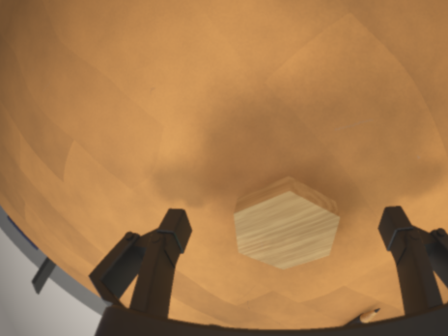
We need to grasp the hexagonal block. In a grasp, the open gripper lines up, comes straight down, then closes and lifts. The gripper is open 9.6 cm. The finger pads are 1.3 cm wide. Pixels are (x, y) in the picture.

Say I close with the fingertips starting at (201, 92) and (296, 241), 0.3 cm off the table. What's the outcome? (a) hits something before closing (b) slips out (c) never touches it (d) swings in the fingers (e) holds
a
